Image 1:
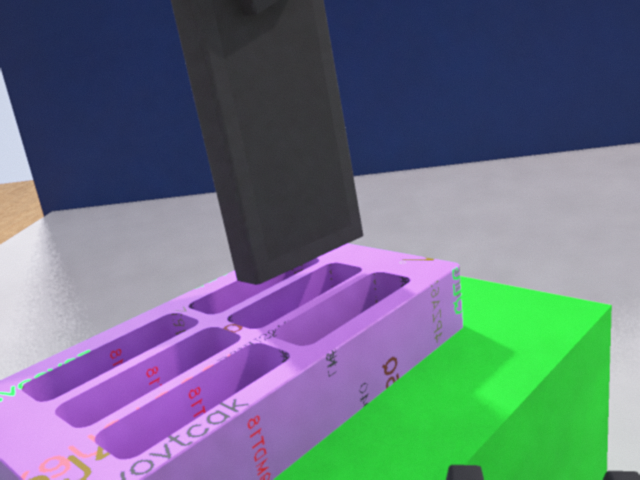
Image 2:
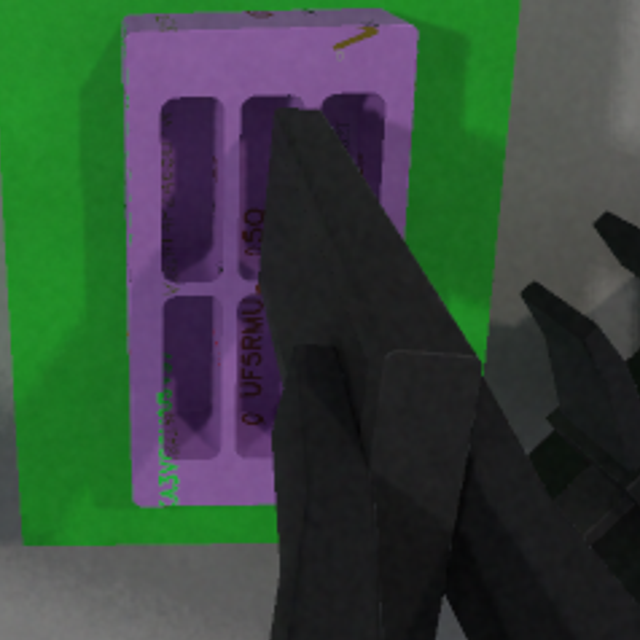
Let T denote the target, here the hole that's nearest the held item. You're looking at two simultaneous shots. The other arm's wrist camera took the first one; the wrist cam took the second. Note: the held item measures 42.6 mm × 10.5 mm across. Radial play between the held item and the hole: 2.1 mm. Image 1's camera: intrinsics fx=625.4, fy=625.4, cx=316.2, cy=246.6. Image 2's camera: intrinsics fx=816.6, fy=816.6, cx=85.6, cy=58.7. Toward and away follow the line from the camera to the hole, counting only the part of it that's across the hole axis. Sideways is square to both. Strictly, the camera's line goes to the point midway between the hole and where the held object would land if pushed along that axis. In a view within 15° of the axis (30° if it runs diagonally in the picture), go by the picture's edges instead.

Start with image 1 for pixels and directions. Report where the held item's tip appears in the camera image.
[303, 256]

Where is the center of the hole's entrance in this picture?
[298, 292]

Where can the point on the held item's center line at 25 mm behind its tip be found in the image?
[286, 173]

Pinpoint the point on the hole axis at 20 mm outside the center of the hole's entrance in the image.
[288, 228]

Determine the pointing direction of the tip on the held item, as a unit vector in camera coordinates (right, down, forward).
[0.18, 0.94, 0.28]

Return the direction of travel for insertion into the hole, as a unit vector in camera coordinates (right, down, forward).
[0.13, 0.93, 0.33]

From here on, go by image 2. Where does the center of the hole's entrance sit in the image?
[270, 190]

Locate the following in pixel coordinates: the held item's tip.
[289, 200]

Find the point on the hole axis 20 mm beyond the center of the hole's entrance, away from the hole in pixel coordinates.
[290, 228]

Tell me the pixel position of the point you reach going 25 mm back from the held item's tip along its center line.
[309, 253]

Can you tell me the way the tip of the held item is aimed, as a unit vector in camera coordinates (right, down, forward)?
[0.09, -0.24, 0.97]

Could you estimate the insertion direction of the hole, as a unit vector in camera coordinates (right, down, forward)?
[0.01, -0.24, 0.97]

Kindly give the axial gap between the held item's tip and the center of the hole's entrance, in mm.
10.8

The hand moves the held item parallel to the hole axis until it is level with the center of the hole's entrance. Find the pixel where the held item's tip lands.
[279, 181]

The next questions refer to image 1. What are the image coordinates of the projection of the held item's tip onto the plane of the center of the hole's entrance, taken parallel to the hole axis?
[308, 290]

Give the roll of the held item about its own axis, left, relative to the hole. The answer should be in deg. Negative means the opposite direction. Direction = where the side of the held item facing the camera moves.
4

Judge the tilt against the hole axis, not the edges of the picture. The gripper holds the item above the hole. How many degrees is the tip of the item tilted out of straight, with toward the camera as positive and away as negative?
+3°

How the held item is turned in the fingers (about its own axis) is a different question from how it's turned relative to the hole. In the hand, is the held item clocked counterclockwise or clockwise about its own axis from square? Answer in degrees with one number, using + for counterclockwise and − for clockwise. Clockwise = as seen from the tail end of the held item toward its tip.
0

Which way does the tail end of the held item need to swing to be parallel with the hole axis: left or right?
right

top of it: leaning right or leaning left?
left

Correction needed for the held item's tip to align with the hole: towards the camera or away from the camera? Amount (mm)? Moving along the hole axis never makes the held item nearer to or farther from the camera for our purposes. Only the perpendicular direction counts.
0.2 mm towards

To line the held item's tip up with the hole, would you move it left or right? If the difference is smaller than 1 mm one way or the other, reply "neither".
left

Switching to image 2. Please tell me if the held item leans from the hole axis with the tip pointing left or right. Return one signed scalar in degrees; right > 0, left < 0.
4

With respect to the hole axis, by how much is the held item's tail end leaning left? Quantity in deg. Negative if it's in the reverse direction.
4

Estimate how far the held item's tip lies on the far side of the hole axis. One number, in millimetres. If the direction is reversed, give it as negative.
-1.3

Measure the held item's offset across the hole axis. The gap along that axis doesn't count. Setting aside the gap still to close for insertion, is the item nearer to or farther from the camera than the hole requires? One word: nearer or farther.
nearer
